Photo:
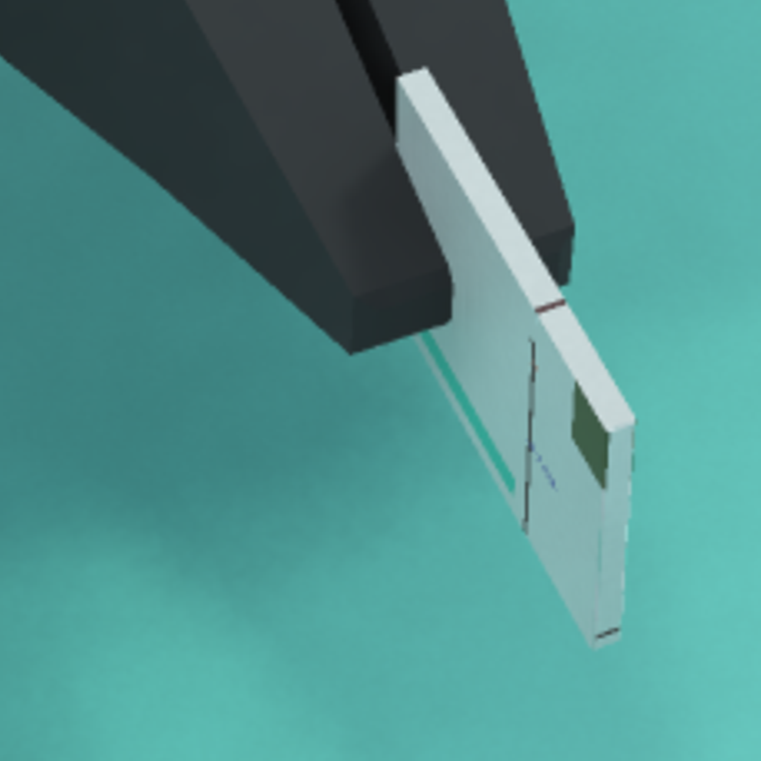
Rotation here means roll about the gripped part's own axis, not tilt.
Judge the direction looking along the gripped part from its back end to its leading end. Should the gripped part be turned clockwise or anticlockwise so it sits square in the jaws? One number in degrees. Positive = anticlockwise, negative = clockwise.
2
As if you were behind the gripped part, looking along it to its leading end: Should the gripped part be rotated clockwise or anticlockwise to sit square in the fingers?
anticlockwise
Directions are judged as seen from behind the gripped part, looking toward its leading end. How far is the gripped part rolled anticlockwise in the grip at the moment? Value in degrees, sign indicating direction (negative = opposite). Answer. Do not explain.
-2
